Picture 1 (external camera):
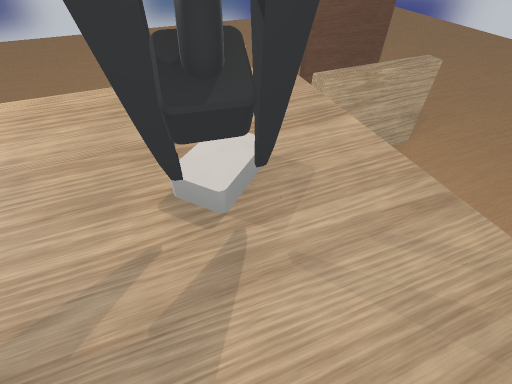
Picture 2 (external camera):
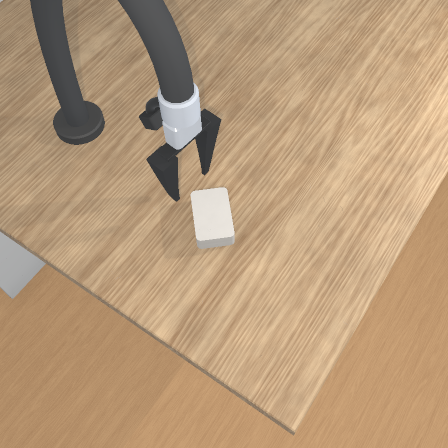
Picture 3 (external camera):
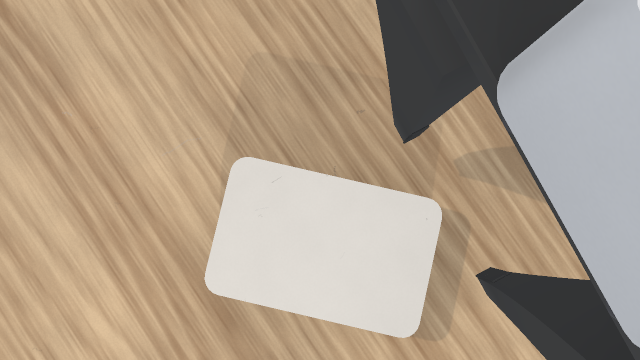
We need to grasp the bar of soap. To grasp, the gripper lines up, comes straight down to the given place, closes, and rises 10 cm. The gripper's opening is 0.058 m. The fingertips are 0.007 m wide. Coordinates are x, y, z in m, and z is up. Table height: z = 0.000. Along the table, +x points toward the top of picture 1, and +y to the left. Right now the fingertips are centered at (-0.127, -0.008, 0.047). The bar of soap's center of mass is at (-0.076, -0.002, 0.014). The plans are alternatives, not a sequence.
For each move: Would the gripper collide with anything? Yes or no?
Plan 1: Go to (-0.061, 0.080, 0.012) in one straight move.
Yes
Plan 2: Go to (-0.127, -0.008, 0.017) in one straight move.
No
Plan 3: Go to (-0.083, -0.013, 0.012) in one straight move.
Yes
